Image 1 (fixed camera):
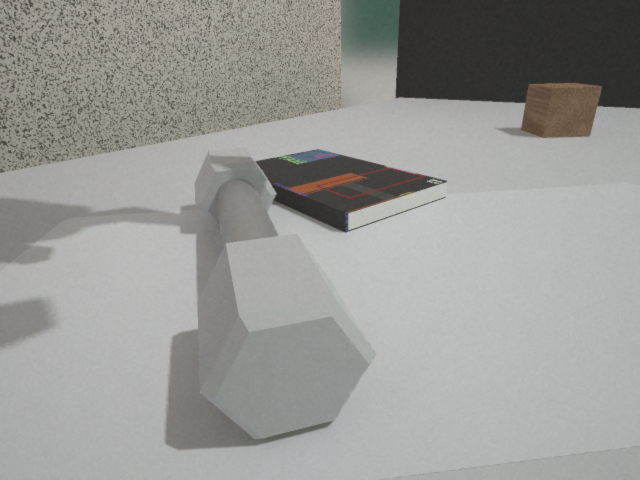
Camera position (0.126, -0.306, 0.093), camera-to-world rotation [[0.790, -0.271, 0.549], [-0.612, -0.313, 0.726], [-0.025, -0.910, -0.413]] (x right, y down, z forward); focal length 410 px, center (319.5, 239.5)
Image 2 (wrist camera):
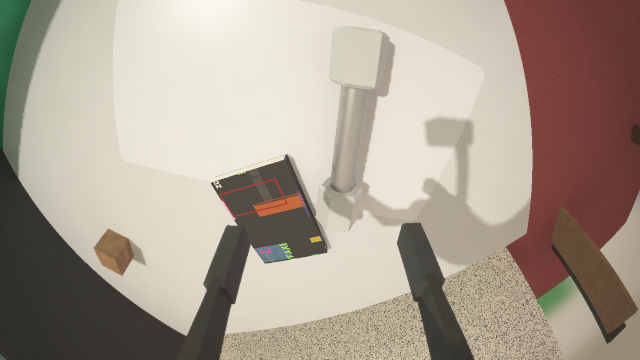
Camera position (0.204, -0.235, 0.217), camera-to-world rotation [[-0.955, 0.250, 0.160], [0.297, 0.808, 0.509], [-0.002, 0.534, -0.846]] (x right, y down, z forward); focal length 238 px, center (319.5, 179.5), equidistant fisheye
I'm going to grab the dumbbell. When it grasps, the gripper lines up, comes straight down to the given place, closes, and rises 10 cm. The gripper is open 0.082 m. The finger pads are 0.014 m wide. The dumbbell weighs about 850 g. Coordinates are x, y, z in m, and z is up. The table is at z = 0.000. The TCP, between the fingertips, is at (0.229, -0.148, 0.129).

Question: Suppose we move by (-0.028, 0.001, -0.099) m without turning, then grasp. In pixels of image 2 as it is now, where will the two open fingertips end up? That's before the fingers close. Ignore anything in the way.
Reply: (305, 147) and (398, 146)

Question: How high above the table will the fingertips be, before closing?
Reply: 0.030 m

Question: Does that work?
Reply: No.
